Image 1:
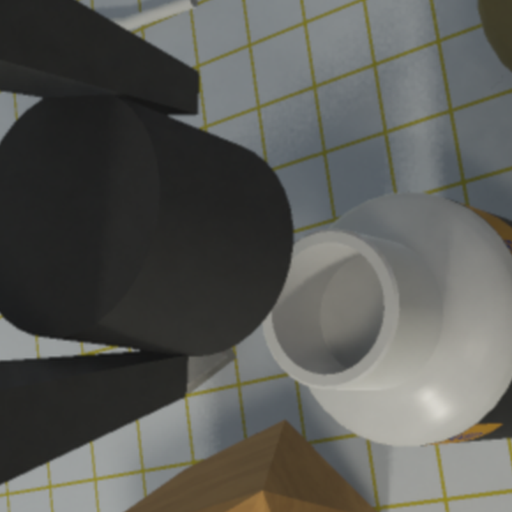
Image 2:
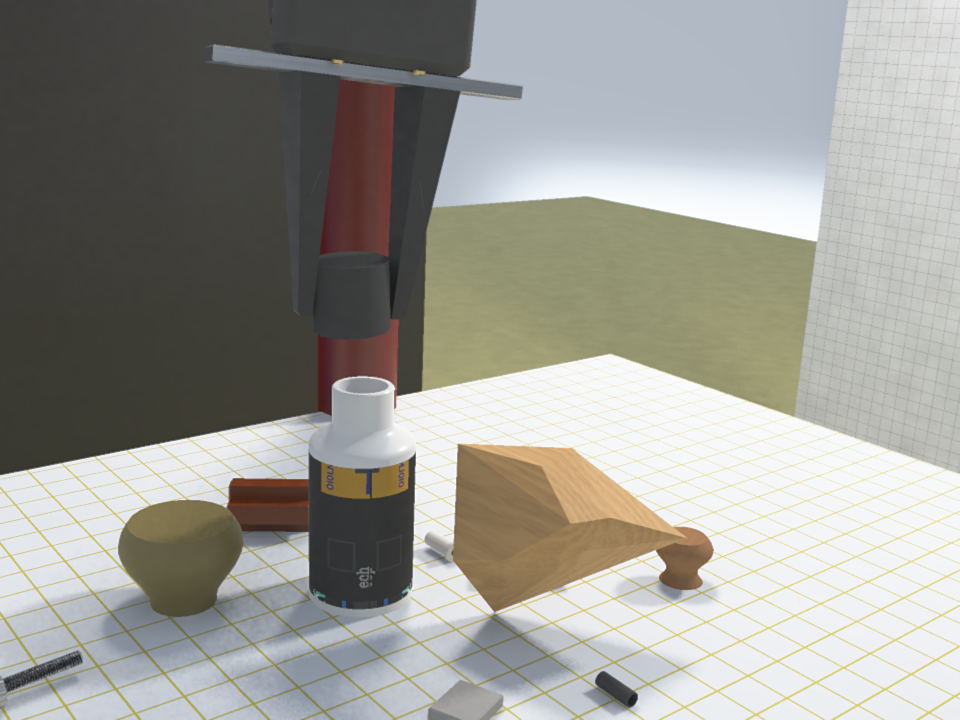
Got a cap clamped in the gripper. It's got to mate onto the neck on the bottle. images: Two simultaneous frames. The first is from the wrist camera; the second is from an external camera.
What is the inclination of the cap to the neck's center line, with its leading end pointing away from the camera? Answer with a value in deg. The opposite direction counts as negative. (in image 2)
1.1

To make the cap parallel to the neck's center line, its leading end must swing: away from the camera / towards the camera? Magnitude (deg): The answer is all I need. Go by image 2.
1.1° towards

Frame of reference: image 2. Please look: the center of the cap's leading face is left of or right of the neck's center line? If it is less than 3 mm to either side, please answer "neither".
Left

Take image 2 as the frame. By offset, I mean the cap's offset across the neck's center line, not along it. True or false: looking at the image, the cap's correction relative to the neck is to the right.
True

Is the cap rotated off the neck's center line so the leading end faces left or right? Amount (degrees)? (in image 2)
2.6° right

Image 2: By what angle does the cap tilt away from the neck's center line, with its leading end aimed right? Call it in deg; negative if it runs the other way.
2.6

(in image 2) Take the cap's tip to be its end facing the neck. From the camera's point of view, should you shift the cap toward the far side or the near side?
The far side

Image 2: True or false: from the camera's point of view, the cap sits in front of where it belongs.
True

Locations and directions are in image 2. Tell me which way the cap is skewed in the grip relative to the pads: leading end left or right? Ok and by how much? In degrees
8.2° right
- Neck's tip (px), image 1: [326, 308]
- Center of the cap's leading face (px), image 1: [203, 248]
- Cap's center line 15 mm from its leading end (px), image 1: [137, 230]
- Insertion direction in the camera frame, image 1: [0.55, 0.10, 0.83]
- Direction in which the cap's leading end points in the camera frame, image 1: [0.55, 0.15, 0.82]
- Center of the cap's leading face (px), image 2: [352, 328]
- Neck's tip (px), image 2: [363, 385]
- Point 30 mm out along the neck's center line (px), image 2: [364, 319]
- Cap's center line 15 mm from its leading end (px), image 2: [350, 294]
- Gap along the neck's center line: 28 mm
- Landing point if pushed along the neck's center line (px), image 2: [351, 390]
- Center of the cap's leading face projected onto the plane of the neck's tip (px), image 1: [302, 265]
